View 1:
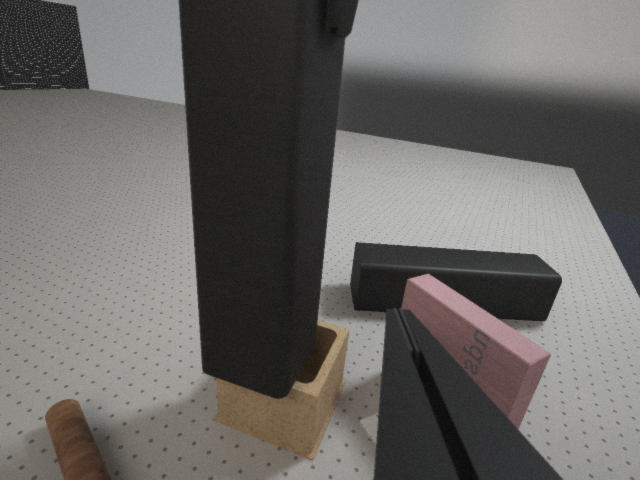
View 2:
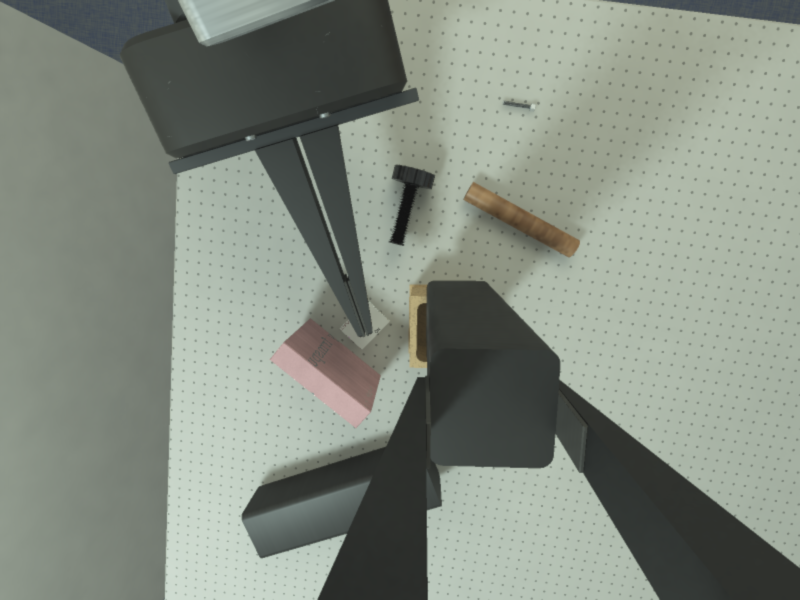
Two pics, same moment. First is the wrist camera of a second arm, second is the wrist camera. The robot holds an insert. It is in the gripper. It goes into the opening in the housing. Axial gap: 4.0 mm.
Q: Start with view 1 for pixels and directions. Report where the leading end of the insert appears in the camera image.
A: (261, 354)
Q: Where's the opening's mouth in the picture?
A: (287, 343)
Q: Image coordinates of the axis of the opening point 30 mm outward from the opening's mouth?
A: (290, 293)
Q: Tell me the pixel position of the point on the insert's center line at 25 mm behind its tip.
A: (263, 310)
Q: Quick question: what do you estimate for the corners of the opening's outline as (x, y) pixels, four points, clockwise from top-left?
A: (269, 310), (339, 331), (311, 386), (229, 357)
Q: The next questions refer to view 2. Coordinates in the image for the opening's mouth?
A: (447, 333)
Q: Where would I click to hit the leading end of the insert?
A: (457, 311)
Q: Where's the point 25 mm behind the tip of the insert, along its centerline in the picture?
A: (460, 320)
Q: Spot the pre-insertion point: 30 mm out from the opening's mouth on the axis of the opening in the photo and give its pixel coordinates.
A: (449, 346)
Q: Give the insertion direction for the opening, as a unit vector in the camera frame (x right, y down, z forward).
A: [0.05, -0.19, 0.98]
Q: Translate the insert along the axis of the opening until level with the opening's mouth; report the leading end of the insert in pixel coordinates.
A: (456, 310)
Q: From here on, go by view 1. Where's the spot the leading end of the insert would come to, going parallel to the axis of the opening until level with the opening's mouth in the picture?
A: (261, 361)
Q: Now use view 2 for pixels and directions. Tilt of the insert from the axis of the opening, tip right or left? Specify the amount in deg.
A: 0.0 deg
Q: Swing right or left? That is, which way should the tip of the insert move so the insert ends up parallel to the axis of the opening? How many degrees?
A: 0.0 deg
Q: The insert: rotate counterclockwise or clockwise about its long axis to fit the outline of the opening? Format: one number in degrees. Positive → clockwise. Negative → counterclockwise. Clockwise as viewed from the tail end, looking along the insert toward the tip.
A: 0.8
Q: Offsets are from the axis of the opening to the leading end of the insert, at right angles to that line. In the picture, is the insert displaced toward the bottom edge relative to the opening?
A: No
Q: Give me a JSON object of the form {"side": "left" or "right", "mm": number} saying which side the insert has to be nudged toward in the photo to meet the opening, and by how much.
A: {"side": "left", "mm": 6.2}
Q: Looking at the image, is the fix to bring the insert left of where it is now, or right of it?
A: The fix is to bring it left.
